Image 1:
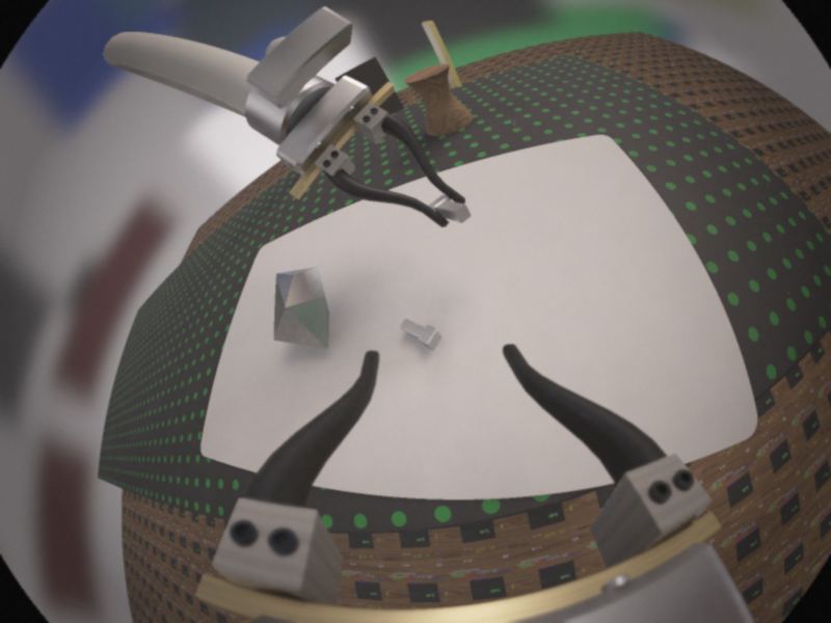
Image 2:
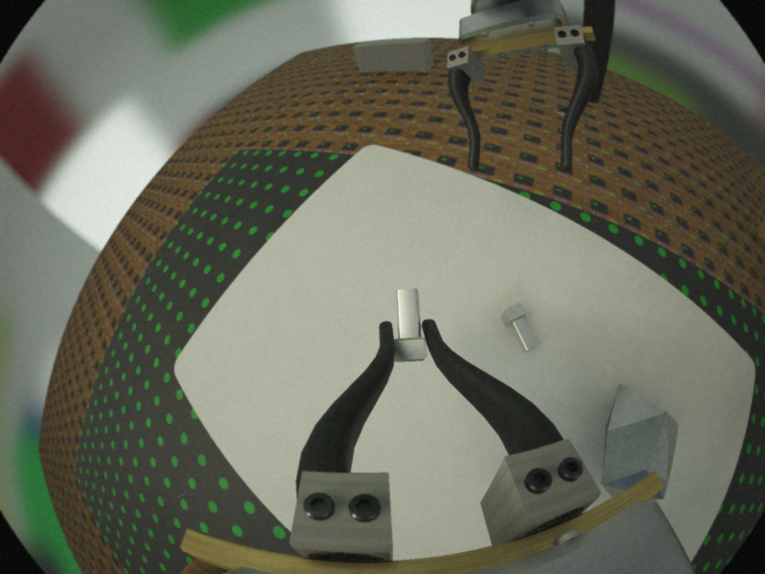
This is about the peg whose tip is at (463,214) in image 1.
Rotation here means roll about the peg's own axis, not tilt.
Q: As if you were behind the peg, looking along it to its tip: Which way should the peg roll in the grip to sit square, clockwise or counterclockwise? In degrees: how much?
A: clockwise, 15°
